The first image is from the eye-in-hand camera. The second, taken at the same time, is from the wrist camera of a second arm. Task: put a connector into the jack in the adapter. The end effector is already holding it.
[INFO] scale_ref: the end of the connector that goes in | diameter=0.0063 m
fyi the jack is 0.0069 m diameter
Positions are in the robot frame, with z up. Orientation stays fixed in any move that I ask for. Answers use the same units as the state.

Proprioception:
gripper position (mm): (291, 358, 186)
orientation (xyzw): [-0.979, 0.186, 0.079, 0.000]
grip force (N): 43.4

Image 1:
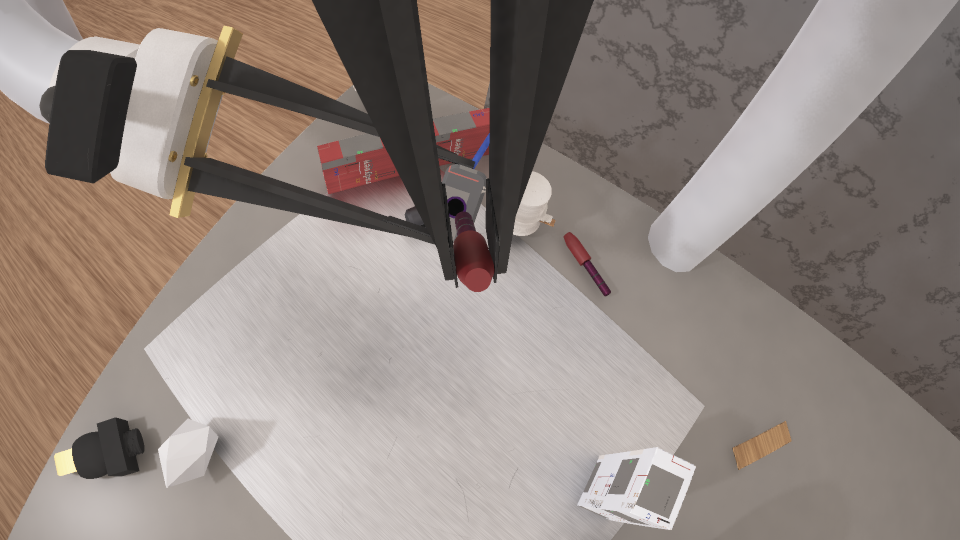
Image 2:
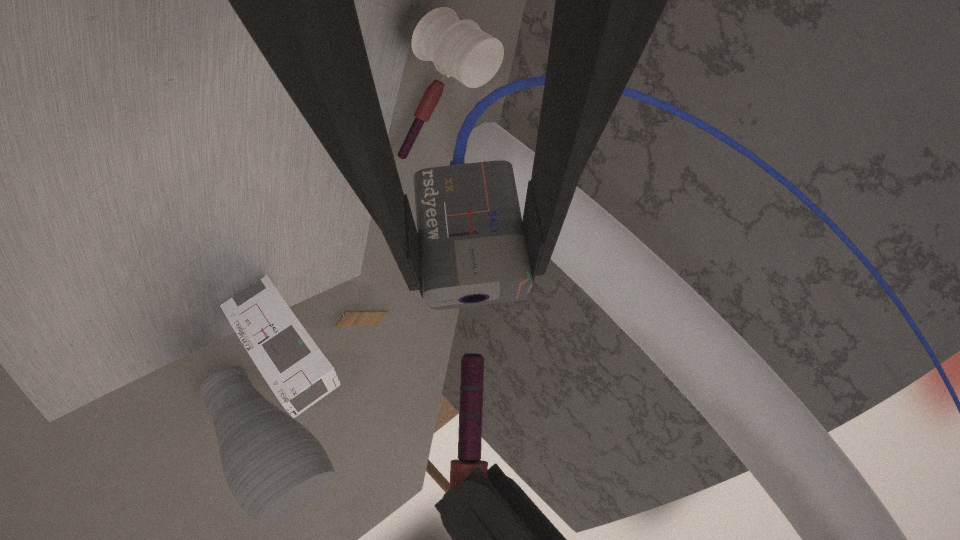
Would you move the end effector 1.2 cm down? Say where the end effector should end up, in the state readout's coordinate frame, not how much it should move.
(291, 358, 174)
